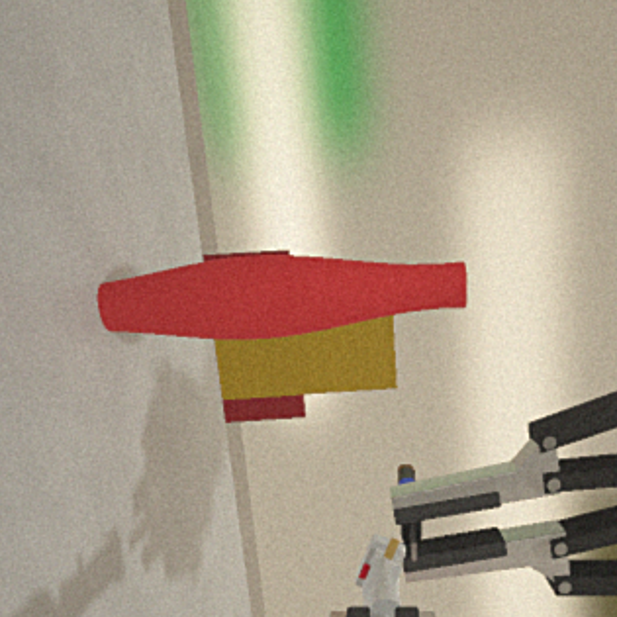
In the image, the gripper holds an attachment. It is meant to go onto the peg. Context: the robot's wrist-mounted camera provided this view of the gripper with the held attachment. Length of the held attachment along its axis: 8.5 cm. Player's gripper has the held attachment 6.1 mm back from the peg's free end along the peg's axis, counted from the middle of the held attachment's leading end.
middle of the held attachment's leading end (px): (380, 560)
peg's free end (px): (414, 552)
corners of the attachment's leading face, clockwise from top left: (373, 532), (405, 544), (386, 587), (355, 575)
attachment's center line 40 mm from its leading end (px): (381, 608)
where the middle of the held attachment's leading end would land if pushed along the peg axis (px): (380, 553)

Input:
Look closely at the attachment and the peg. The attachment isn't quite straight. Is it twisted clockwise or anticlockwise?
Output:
clockwise

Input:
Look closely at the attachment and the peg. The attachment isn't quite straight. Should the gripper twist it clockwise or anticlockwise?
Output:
anticlockwise

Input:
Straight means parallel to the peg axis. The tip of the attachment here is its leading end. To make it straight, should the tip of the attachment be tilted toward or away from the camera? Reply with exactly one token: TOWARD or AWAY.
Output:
TOWARD

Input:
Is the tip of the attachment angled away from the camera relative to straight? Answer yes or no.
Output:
yes

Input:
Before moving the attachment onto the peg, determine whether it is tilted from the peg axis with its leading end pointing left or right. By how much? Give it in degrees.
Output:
left, 1 degree

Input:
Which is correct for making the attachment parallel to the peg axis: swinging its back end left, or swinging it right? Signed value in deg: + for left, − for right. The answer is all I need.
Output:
1
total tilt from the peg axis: 2 degrees
